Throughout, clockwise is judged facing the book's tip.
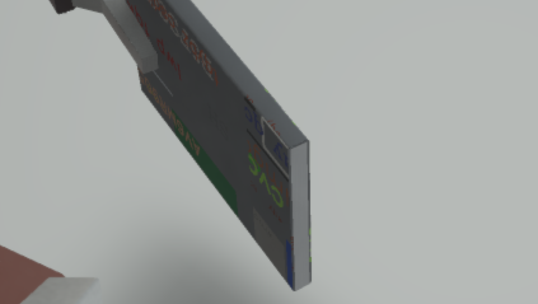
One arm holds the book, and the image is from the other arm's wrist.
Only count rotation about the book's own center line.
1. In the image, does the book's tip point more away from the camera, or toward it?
Toward
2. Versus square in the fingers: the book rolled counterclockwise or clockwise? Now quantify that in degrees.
0°
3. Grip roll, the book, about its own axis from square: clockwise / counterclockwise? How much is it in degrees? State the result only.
0°
